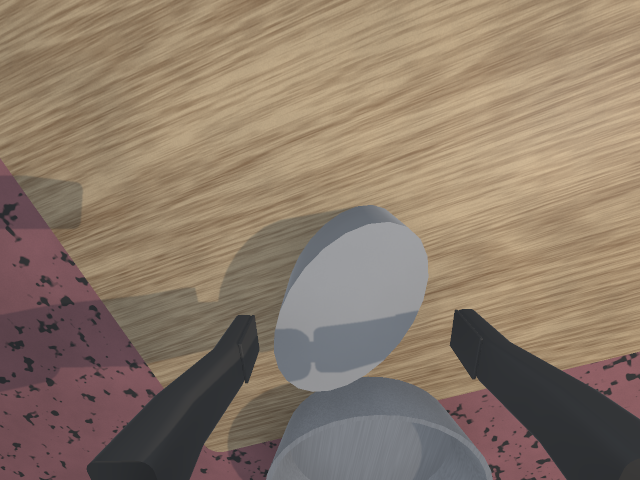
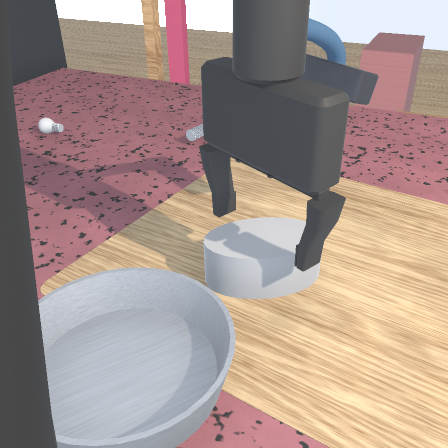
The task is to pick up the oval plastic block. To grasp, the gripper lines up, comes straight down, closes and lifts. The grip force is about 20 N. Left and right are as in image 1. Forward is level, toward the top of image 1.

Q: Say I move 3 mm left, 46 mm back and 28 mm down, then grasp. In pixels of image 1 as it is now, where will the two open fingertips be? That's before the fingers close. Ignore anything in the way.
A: (269, 364) and (412, 361)

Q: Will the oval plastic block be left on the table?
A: Yes
